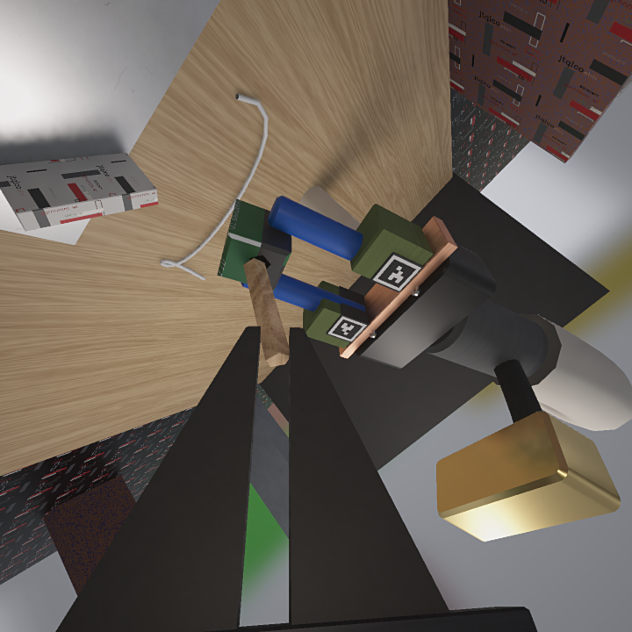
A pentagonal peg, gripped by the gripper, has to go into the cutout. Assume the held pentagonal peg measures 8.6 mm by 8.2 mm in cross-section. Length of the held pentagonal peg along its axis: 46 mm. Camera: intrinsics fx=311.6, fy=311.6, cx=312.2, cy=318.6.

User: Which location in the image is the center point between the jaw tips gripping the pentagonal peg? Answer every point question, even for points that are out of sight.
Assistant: [275, 331]

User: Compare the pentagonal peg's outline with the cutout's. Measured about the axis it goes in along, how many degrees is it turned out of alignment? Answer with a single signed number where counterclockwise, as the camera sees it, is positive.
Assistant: +17 degrees

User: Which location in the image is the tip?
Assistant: [254, 266]

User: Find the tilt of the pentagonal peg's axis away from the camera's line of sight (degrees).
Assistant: 43

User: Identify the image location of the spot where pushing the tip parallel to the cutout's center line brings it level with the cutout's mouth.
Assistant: [254, 264]

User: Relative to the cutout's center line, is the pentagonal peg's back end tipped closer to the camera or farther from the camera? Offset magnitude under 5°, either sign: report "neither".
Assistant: neither

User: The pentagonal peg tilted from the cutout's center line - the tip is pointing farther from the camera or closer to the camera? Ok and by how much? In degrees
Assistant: 2° closer

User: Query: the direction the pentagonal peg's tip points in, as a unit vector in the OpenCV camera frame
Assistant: [-0.28, -0.77, 0.57]

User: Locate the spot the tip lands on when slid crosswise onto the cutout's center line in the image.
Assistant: [259, 265]

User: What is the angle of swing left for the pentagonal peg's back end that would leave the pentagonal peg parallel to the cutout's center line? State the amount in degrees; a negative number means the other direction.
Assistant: 14

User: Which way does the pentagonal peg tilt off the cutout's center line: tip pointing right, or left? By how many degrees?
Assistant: 14° left
